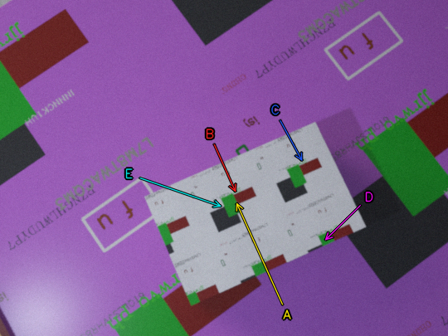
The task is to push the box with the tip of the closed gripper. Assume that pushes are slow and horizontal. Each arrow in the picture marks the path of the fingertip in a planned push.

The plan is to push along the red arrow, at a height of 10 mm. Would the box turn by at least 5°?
No.
